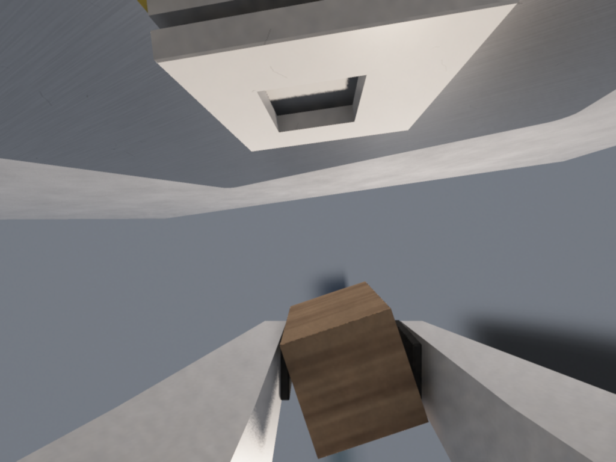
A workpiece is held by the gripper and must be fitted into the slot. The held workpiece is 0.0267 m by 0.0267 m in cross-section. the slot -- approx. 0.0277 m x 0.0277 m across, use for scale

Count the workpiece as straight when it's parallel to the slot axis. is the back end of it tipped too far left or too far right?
right
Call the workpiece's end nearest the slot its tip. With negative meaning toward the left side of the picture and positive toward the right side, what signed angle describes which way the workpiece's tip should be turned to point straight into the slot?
+12°
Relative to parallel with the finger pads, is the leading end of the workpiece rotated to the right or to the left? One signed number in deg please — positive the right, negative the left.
-19
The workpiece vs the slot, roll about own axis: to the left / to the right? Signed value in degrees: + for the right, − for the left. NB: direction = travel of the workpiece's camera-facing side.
4
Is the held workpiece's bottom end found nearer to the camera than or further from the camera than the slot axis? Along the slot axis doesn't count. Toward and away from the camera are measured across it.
Nearer
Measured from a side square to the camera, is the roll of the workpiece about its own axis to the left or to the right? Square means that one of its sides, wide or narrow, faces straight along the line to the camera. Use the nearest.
Left
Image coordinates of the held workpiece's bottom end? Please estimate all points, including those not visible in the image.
(330, 307)
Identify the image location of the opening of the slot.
(314, 109)
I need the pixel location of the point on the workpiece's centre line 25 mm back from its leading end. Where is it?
(358, 390)
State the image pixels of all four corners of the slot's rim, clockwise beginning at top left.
(256, 91), (366, 74), (354, 121), (278, 132)
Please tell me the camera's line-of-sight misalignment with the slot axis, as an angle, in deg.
65 degrees
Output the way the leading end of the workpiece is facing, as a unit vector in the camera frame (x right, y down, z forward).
[-0.32, -0.95, -0.01]
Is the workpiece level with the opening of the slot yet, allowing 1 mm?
No
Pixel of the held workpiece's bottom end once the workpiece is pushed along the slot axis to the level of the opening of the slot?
(307, 99)
